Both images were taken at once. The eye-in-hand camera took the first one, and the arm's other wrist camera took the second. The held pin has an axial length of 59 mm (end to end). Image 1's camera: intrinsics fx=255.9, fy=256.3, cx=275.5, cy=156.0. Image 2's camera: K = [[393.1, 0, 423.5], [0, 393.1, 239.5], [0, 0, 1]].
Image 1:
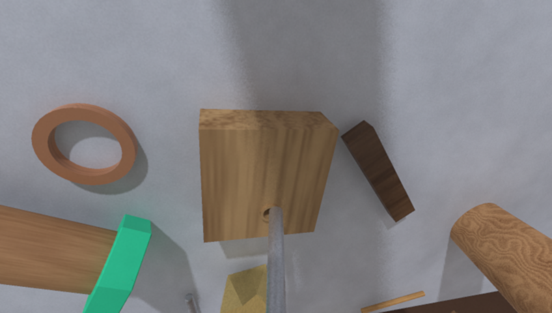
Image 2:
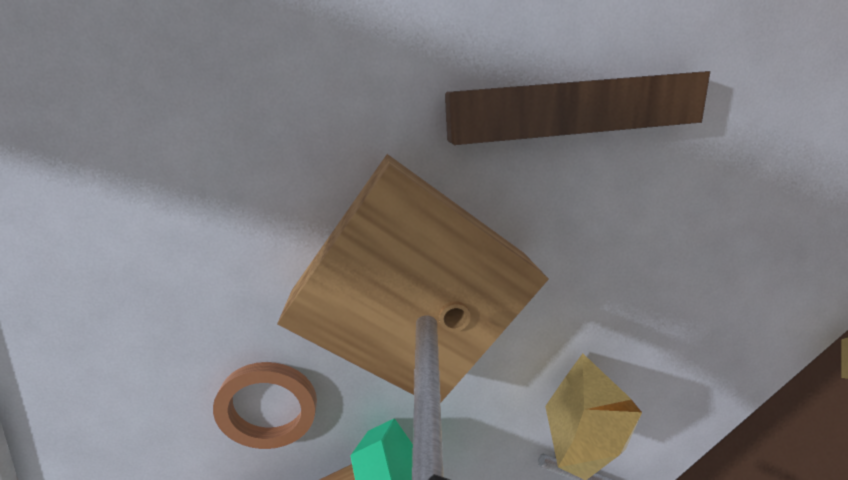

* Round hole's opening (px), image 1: [270, 213]
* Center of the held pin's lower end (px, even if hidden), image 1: [276, 210]
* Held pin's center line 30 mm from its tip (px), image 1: [276, 275]
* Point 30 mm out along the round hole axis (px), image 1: [286, 268]
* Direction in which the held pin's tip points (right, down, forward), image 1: [0.00, -0.51, 0.86]
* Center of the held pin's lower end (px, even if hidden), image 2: [426, 321]
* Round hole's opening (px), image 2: [455, 318]
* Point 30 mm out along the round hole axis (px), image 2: [479, 385]
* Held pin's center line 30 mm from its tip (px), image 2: [427, 422]
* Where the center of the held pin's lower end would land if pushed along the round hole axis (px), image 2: [422, 302]
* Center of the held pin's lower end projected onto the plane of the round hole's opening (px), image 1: [270, 194]
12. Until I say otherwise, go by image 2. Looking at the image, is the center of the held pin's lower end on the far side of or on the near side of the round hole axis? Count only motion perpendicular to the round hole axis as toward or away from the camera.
Near side
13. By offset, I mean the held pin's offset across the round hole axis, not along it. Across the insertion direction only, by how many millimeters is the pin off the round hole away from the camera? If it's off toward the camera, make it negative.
-8.7 mm
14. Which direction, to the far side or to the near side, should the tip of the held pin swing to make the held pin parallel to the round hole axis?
Far side
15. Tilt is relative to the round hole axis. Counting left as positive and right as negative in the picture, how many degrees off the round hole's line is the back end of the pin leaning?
9°
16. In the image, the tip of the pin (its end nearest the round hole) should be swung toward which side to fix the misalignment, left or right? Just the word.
left
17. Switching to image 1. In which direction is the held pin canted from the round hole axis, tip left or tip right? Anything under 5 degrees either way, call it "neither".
Right
